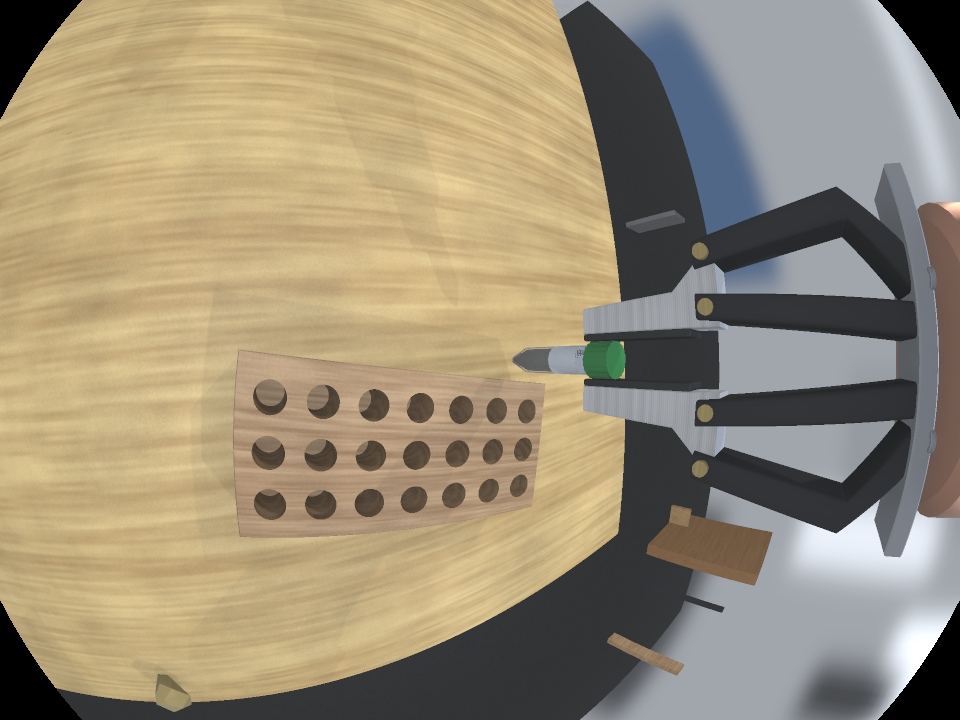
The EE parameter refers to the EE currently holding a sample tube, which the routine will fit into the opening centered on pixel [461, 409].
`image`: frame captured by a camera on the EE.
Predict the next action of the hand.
Shift the sample tube 23 mm toward the bottom of the picture and 22 mm toward the viewer. Then guide it straight in.

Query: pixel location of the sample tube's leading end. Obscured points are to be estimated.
(513,360)

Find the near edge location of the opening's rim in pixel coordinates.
(449,409)

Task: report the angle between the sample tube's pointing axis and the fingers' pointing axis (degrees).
0.0

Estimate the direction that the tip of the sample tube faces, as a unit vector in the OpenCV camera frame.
[-0.58, 0.00, 0.81]

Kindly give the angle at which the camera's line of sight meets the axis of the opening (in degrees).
33.4

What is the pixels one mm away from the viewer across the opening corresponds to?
2.1

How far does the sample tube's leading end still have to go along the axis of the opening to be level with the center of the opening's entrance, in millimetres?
3 mm

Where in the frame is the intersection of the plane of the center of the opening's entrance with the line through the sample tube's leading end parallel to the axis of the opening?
(508,360)

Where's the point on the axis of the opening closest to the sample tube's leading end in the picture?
(466,410)

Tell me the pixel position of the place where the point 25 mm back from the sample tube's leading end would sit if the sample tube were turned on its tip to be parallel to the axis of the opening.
(556,360)
